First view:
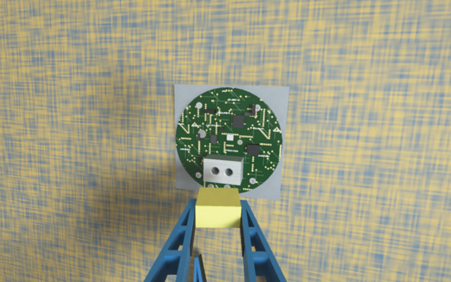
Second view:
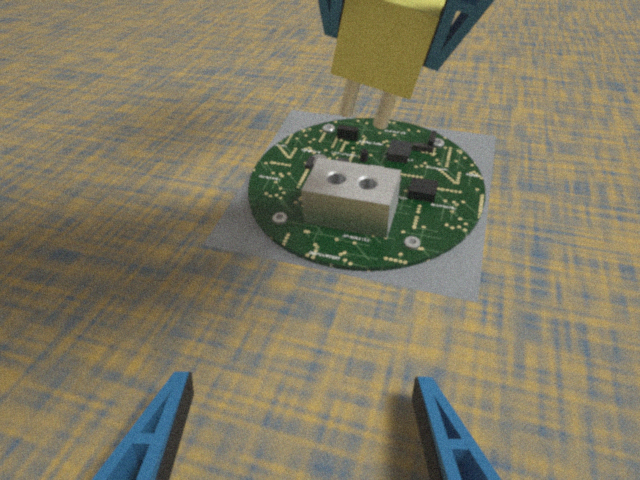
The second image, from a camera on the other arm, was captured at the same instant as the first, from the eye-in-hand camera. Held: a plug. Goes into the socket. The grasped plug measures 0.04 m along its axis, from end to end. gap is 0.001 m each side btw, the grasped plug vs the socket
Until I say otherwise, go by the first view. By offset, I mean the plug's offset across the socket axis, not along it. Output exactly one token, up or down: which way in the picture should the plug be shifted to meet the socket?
up

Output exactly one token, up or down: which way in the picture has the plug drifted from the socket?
down

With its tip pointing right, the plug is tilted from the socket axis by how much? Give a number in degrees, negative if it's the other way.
-12.8

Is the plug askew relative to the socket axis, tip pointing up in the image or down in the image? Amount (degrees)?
up, 0.4°
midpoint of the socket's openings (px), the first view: (221, 171)
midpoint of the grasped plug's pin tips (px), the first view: (218, 187)
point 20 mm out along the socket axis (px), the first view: (216, 180)
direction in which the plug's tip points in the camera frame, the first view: [-0.02, -0.20, 0.98]
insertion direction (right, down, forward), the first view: [0.20, -0.19, 0.96]
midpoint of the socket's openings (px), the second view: (351, 180)
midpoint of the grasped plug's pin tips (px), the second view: (362, 118)
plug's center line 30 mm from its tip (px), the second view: (387, 30)
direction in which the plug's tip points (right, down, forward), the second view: [-0.17, 0.65, 0.74]
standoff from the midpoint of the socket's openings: 27.6 mm
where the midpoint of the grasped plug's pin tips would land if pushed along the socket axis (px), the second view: (361, 184)
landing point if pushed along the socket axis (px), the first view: (226, 174)

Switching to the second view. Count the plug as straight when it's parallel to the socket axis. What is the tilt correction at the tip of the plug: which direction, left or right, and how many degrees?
Right, 12.4°

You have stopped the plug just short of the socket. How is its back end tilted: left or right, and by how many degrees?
Right, 12.4°
